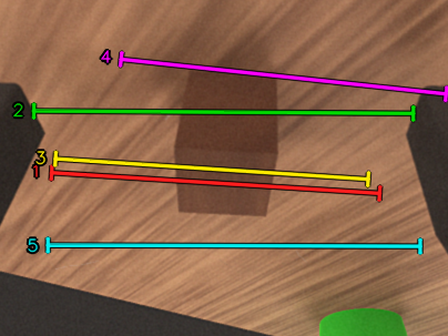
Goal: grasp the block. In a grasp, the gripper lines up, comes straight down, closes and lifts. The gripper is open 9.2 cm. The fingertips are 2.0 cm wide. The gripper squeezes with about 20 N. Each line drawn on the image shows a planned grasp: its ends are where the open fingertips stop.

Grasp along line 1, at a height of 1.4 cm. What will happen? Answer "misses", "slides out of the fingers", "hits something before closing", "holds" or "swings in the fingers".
holds
